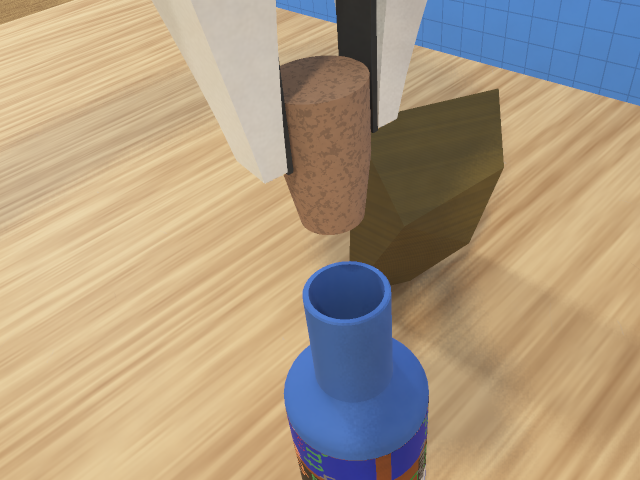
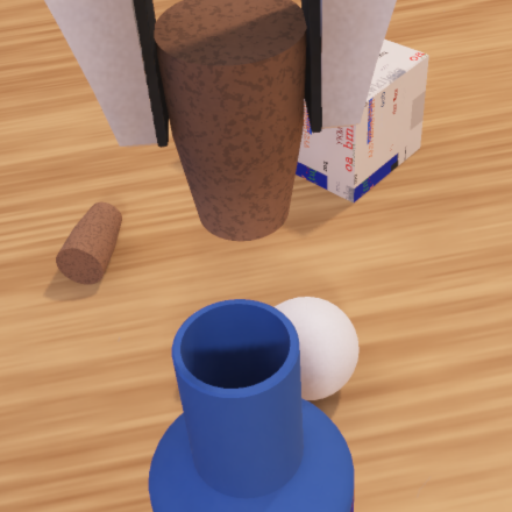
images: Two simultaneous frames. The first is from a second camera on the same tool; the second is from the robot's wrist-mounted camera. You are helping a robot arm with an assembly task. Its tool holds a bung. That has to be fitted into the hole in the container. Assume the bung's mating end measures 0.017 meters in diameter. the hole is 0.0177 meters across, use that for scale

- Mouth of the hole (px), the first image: [346, 290]
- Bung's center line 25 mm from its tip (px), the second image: [232, 53]
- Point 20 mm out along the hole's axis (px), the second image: [224, 254]
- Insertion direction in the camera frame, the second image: [0.08, 0.72, 0.69]
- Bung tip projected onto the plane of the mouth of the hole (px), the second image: [255, 330]

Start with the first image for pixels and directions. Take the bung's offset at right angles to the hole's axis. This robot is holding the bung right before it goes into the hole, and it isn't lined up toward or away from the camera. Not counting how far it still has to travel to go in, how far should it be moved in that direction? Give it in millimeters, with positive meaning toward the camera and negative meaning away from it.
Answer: -4 mm

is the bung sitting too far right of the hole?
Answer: no
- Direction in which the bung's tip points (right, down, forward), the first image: [0.12, 0.76, 0.64]

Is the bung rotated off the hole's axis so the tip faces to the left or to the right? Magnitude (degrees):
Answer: Right, 1°
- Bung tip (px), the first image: [332, 214]
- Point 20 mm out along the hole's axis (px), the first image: [340, 223]
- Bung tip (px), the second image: [243, 210]
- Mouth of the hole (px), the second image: [235, 344]
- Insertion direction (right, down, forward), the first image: [0.10, 0.76, 0.65]
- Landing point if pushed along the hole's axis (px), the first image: [341, 303]
